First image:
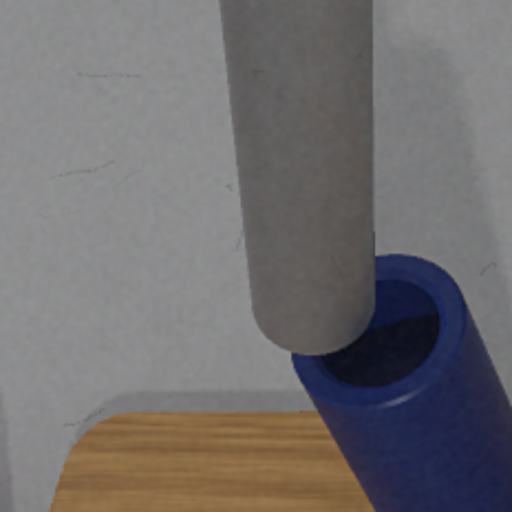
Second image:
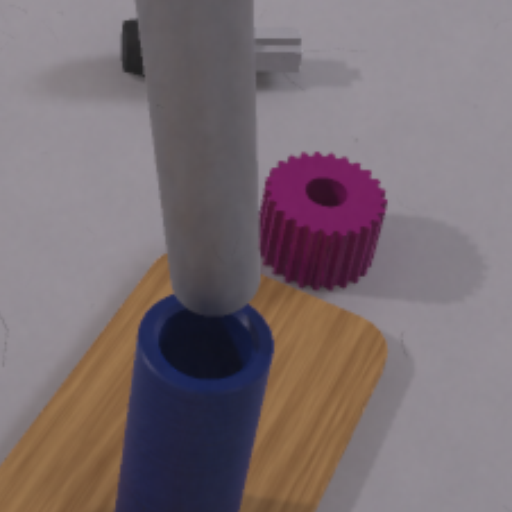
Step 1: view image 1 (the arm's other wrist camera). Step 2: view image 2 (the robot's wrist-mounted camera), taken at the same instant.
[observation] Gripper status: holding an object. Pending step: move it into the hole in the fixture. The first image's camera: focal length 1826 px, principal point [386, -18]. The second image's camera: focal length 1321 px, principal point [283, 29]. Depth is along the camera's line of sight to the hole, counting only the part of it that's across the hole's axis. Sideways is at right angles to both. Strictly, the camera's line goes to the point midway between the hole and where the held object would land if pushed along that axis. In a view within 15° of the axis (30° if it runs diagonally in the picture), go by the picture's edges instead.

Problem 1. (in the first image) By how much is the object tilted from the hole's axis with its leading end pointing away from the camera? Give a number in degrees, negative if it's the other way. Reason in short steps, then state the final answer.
Leading end at [313, 300]
30 mm back along its center line: [304, 147]
If it were straight, that would be at [225, 135]
The difference has a component of 38.7 px towards the camera
At about 6.9 px/mm, that's 38.7 / 6.9 = 5.6 mm
Its upper end leans asin(5.6 / 30) = 11° that way, so its leading end points away from the camera
=> 11

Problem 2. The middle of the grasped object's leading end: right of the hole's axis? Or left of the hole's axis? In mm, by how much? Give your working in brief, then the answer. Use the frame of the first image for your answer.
Leading end at [313, 300], hole at [376, 327]
Gap along the axis ≈ 8.6 mm
Pushed straight in, it lands at [335, 342]
Its miss has a component of 43.0 px left
Scale that way ≈ 8.54 px/mm
Offset = 43.0 / 8.54 = 5.0 mm
=> Left, 5.0 mm

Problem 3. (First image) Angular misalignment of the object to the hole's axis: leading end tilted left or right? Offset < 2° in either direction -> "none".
Left
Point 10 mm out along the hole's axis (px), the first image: [352, 278]
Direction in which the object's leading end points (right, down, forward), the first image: [0.00, 0.65, 0.76]
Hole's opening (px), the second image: [206, 338]
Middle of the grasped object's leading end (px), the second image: [215, 275]
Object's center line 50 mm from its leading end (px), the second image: [200, 76]
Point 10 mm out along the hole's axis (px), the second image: [214, 293]
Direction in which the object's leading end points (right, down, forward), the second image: [0.00, 0.65, 0.76]
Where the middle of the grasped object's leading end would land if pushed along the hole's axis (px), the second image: [209, 314]

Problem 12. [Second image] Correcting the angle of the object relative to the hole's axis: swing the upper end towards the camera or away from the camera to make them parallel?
Away

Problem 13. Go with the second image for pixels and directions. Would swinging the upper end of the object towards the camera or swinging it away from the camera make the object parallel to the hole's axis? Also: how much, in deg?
Away, 15°
